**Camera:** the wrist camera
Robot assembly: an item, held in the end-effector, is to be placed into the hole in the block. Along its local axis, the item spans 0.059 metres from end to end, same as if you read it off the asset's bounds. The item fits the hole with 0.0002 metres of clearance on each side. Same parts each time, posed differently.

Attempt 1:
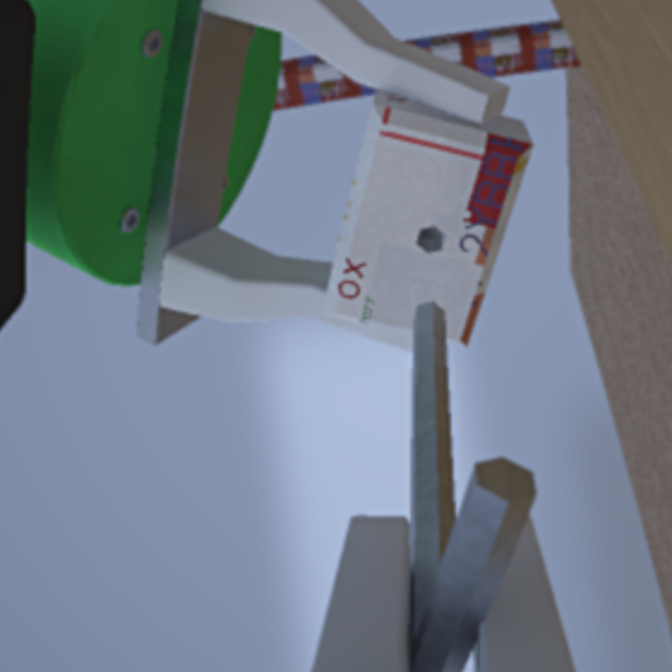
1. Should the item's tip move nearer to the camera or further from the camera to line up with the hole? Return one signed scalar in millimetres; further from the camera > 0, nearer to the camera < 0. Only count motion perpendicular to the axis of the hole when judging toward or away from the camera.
-1

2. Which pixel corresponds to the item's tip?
(429, 314)

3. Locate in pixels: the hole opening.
(431, 239)

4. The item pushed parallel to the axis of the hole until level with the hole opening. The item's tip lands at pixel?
(428, 248)

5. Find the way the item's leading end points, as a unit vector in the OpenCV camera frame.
[-0.04, -0.40, 0.92]

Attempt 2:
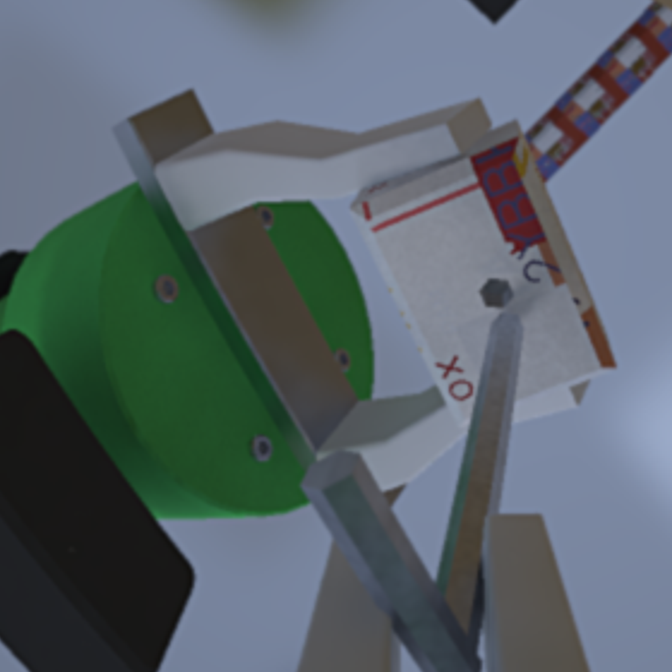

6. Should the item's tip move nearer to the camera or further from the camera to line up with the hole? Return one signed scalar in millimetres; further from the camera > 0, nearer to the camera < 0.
-3

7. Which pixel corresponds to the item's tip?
(507, 325)

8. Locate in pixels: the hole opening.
(496, 293)

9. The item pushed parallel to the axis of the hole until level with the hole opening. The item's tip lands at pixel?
(507, 314)

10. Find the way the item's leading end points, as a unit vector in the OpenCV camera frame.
[0.13, -0.36, 0.92]

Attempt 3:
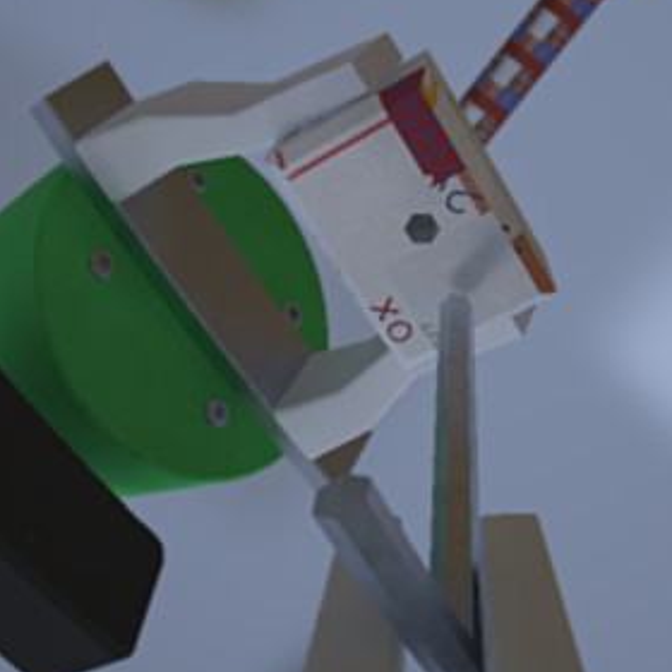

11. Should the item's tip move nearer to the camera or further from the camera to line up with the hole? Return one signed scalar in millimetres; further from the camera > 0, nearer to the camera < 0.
-10

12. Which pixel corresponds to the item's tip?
(456, 306)

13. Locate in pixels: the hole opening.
(422, 228)

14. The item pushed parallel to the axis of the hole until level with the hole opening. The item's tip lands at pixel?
(455, 292)

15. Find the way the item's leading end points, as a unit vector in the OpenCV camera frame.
[0.00, -0.42, 0.91]

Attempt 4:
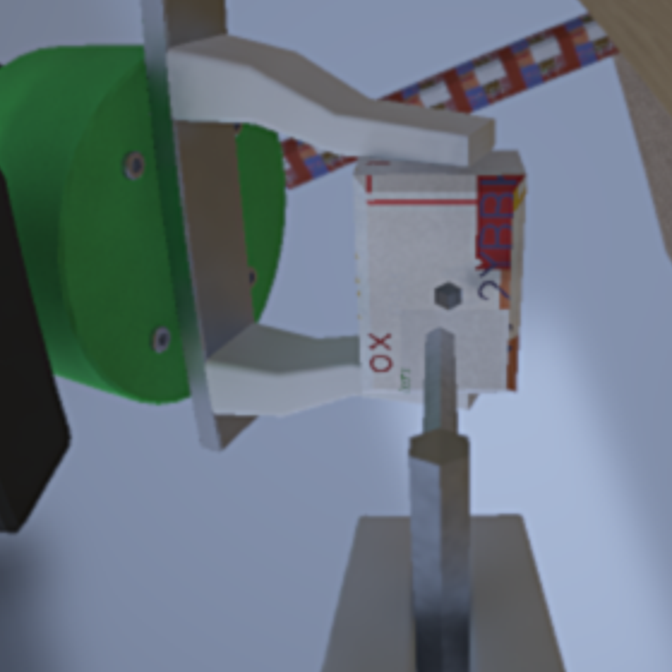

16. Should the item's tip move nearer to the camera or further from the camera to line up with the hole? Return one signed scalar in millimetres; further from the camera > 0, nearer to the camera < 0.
0

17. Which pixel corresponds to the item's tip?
(440, 340)

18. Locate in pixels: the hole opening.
(448, 296)

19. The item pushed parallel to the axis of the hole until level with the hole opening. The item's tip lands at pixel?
(439, 296)

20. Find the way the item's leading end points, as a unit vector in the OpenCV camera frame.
[-0.02, -0.32, 0.95]

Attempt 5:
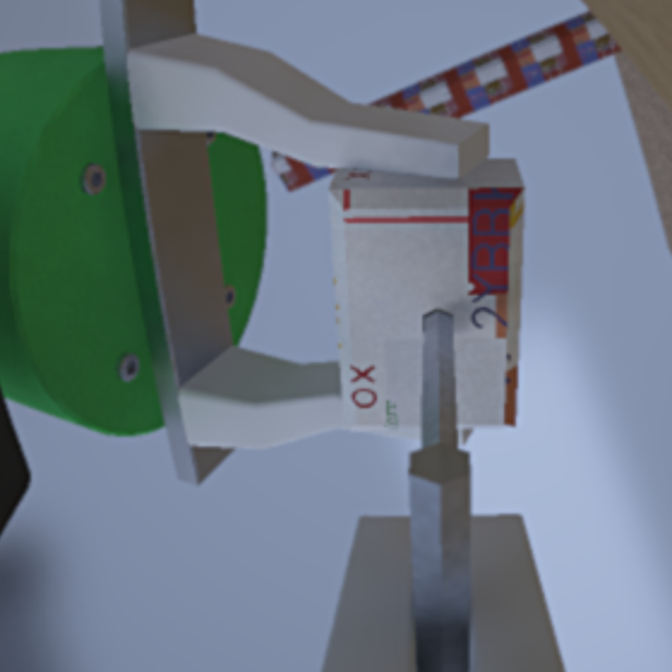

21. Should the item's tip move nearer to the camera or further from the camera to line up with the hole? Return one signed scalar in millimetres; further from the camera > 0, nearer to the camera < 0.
0

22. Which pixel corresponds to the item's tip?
(438, 324)

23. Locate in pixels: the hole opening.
(438, 323)

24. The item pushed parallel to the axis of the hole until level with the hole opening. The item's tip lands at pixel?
(438, 323)

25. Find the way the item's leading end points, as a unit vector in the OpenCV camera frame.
[-0.02, -0.37, 0.93]

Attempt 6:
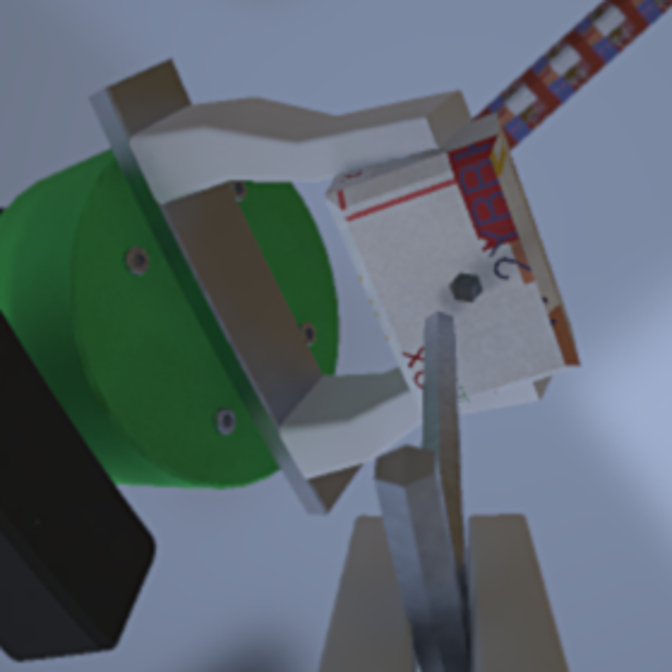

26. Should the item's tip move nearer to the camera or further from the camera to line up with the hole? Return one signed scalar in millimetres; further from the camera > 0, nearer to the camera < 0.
-3

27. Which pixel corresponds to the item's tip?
(439, 324)

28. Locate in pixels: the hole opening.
(466, 287)

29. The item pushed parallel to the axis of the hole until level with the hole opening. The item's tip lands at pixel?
(441, 308)

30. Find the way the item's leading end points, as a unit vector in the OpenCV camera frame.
[-0.02, -0.37, 0.93]

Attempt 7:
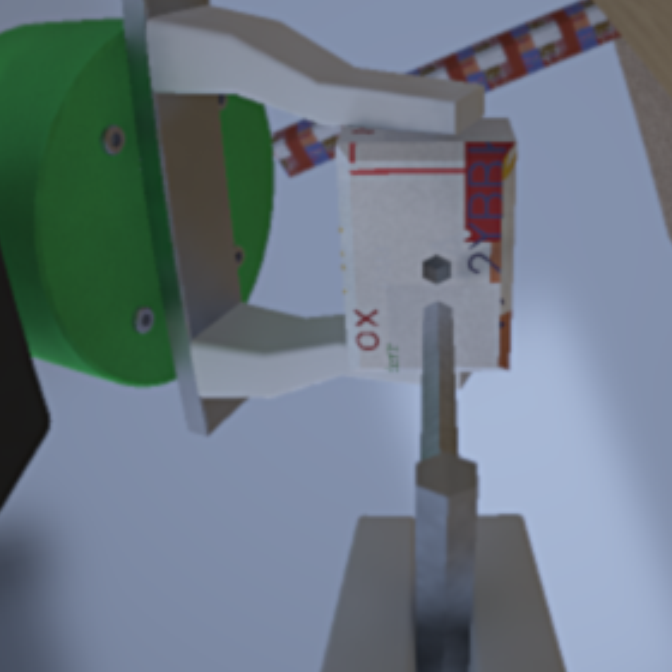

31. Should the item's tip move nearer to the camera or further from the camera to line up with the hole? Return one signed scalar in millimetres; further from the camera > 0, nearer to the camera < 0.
-2

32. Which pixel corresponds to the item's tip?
(437, 314)

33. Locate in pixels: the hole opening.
(436, 269)

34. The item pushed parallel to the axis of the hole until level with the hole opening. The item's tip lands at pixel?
(437, 279)

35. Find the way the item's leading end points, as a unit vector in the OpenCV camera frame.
[-0.02, -0.40, 0.92]

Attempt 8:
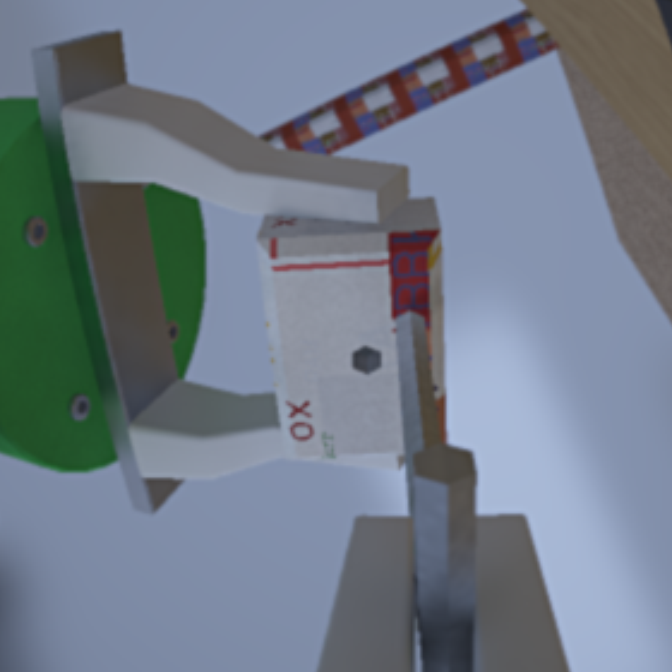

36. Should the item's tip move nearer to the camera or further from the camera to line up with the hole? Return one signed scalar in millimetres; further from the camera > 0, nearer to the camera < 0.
8

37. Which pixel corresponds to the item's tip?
(409, 324)

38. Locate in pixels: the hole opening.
(366, 360)

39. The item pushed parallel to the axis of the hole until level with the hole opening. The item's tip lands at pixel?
(408, 312)

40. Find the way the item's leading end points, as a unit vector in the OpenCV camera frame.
[-0.10, -0.37, 0.93]
